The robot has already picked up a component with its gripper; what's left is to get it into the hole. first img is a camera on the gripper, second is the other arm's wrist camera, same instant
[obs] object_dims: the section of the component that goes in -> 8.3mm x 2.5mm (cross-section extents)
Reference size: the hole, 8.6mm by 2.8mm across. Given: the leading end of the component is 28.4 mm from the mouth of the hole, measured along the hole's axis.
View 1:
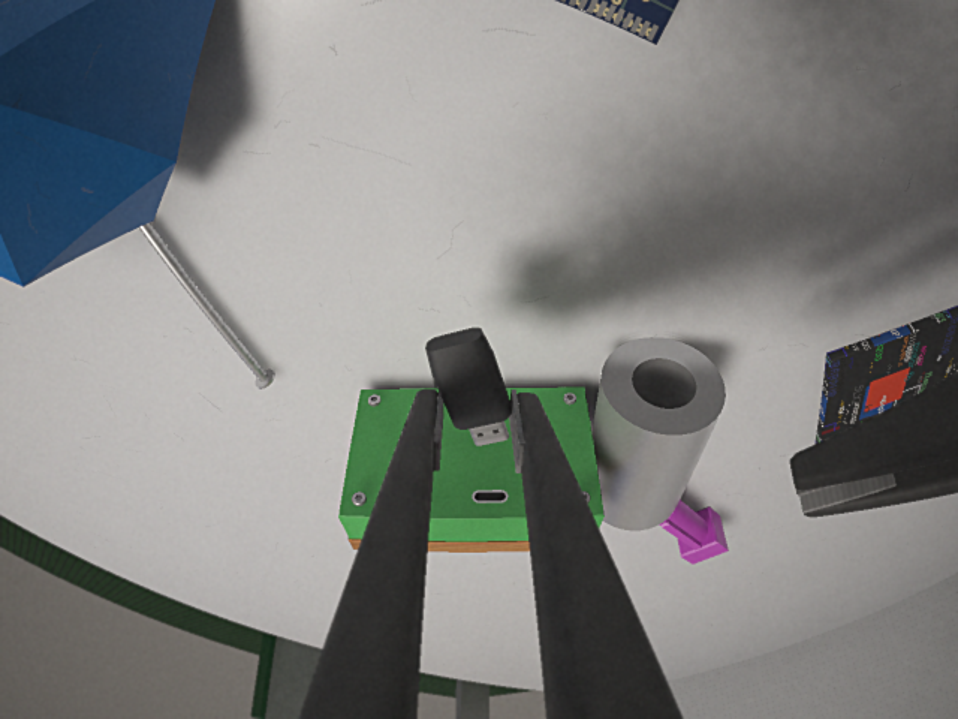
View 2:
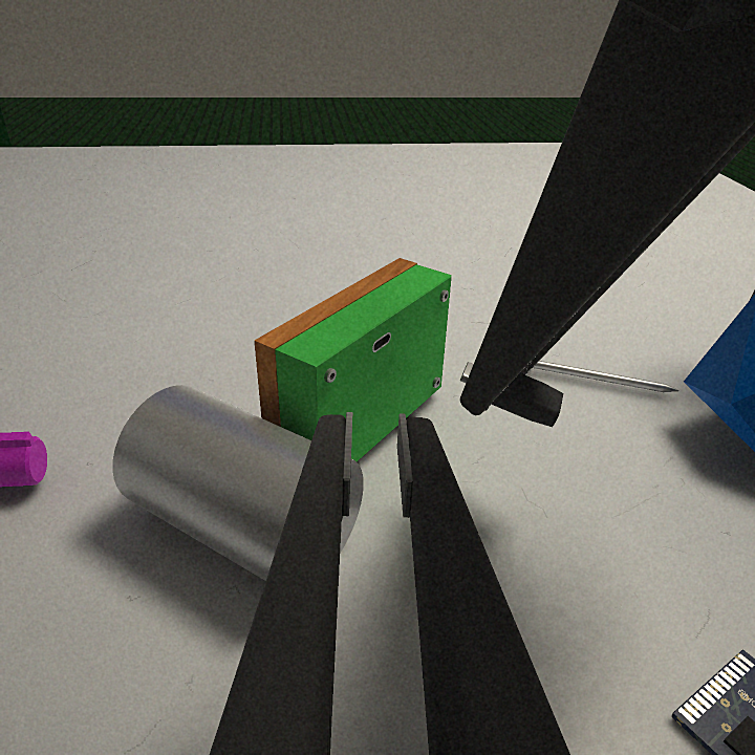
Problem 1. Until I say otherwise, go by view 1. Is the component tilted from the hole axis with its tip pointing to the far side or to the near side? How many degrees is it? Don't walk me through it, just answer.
near side, 14°
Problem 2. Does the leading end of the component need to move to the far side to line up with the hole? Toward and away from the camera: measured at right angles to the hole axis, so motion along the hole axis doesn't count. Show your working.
View 1: tip at [492, 440], hole at [490, 496]
View 2: tip at [463, 370], hole at [381, 342]
Let g be the gap along the axis, d the offset away from view 1's camera, and s the offset to the right in view 1
s ≈ 0.5 mm
In view 1 it looks 12.9 mm out along the axis: 0.49 g + 0.87 d = 12.9
In view 2 it looks 24.4 mm out along the axis: 0.88 g + 0.27 d - 0.4 s = 24.4
Solving: g = 28.3 mm, d = -1.1 mm
Answer: yes
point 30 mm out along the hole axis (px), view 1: [490, 432]
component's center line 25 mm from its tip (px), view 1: [457, 350]
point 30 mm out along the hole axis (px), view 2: [469, 375]
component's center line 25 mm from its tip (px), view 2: [547, 405]
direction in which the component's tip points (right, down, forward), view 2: [-0.91, -0.39, 0.11]
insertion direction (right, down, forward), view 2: [-0.82, -0.34, 0.47]
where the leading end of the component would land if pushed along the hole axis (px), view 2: [380, 339]
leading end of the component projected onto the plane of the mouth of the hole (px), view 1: [491, 499]
